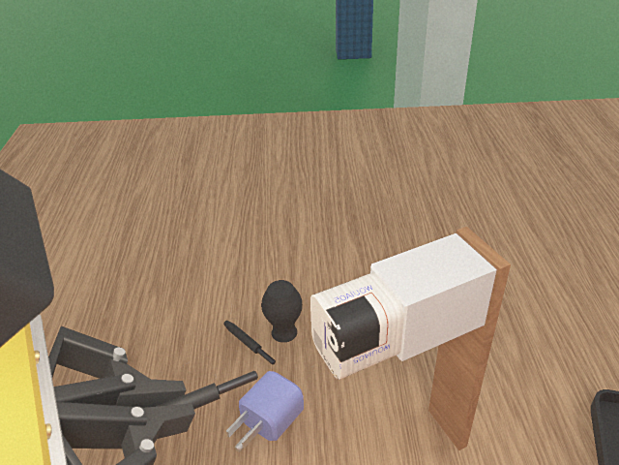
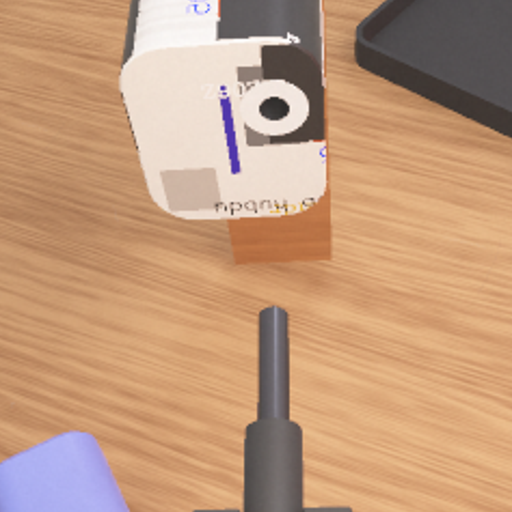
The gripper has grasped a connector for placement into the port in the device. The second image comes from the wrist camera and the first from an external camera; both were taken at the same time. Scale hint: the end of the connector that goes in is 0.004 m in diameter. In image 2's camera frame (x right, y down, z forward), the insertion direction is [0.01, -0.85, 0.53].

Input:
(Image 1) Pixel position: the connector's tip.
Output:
(256, 374)
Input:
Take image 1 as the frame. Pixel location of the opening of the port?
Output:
(332, 340)
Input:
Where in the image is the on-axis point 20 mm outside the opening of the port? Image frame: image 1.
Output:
(291, 356)
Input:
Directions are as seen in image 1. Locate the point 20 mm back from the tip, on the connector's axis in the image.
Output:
(212, 392)
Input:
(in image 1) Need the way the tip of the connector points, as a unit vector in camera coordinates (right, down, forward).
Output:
[0.89, -0.29, 0.34]
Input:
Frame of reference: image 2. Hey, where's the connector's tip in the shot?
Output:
(273, 312)
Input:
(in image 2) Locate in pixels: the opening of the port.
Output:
(274, 108)
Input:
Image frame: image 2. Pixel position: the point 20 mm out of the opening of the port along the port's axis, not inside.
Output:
(274, 206)
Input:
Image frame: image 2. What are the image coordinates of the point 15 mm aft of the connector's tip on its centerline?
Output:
(273, 410)
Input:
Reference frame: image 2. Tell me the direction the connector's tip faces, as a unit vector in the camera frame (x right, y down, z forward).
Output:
[0.01, -0.85, 0.53]
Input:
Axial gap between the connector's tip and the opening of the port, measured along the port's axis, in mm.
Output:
37 mm
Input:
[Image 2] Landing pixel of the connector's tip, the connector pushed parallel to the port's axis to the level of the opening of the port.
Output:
(273, 121)
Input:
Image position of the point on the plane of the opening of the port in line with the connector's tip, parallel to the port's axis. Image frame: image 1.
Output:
(332, 343)
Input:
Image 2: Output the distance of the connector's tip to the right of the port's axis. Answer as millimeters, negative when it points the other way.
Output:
0
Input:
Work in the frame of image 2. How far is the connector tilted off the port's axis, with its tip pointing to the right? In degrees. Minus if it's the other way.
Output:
0
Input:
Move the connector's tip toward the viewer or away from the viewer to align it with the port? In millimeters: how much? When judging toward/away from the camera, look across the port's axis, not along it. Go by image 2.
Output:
3 mm toward
